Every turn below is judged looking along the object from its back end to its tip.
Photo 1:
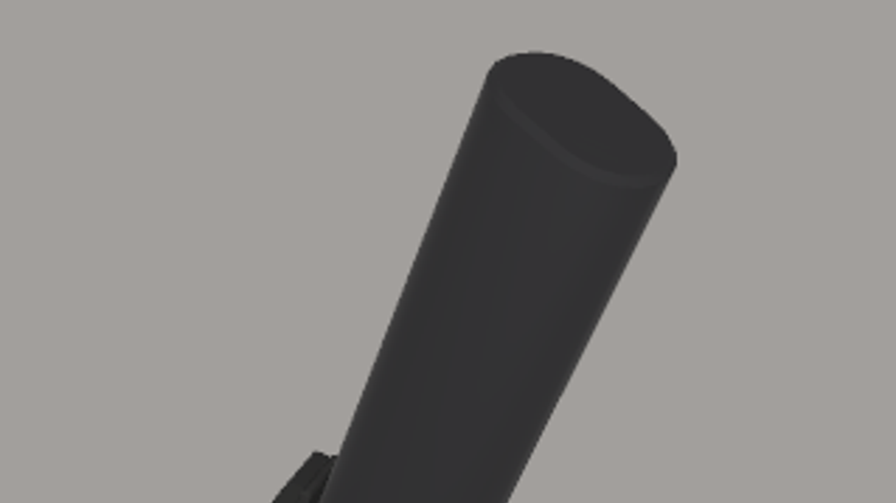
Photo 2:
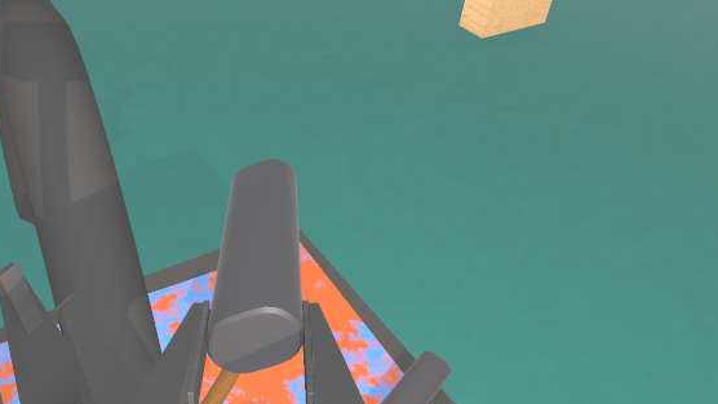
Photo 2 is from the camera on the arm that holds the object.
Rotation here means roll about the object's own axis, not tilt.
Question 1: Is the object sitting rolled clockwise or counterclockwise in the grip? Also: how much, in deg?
Counterclockwise, 21°

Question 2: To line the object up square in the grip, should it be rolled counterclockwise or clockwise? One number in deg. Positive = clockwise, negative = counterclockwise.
21
